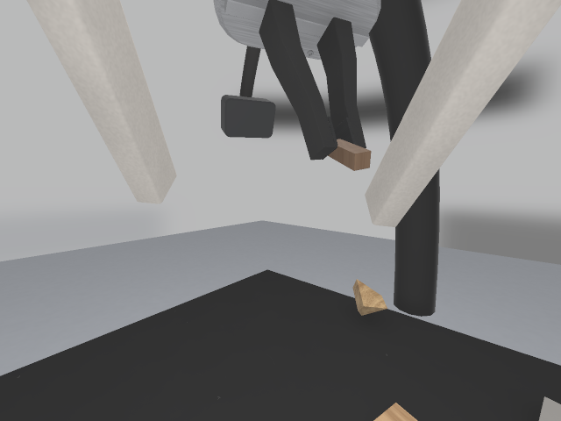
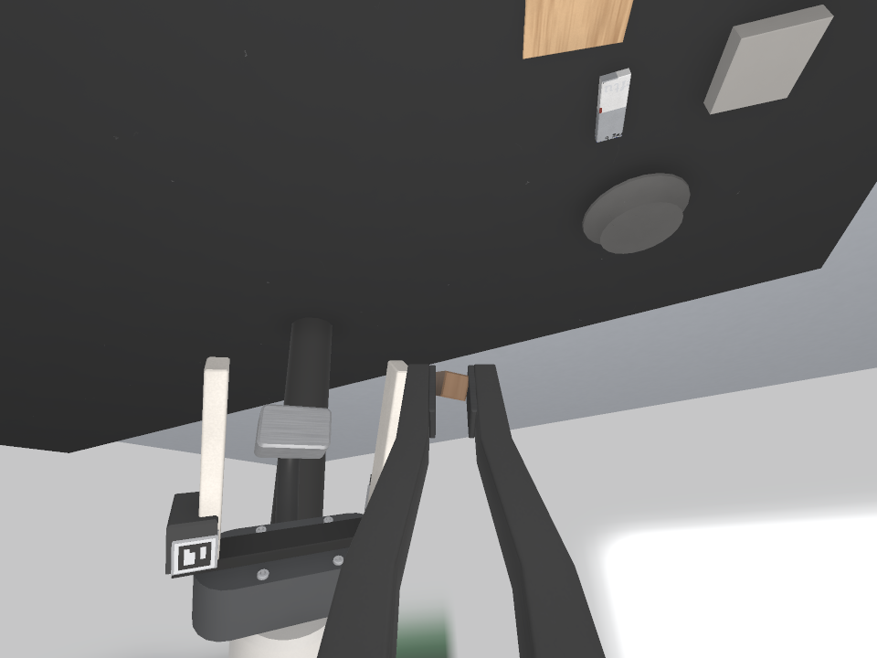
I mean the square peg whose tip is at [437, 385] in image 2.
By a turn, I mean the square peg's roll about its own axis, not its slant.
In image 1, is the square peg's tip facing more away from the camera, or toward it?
Toward
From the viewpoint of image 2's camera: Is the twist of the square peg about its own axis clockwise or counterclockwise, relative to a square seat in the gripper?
Clockwise
